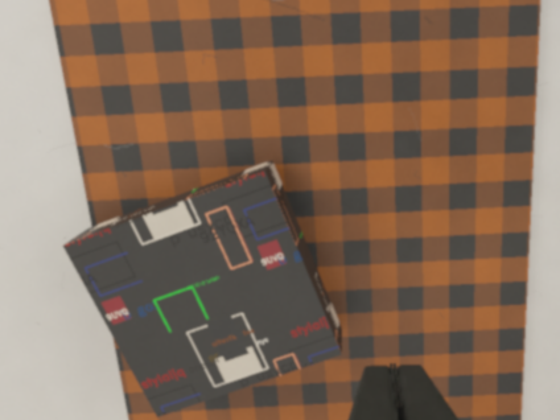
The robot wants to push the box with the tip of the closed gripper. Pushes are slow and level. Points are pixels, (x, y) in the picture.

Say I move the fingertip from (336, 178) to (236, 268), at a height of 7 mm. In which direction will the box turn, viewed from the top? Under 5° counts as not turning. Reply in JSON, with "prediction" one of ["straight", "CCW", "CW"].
{"prediction": "straight"}
